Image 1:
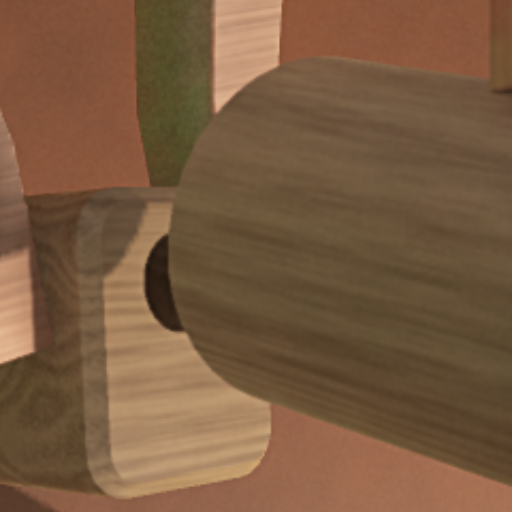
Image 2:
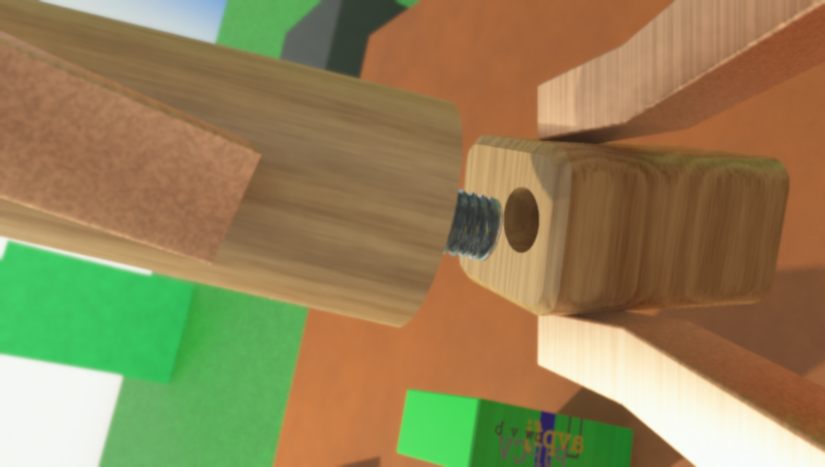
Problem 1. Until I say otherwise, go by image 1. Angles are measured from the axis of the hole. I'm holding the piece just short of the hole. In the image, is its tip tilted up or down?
Up

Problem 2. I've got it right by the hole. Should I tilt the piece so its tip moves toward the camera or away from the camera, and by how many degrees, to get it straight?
Tip toward the camera, 11°

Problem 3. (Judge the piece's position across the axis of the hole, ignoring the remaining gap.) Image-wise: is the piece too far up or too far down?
Too far up

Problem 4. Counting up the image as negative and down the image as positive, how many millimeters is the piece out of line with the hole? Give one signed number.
-6.4 mm

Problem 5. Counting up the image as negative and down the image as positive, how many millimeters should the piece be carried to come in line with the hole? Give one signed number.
+6.4 mm
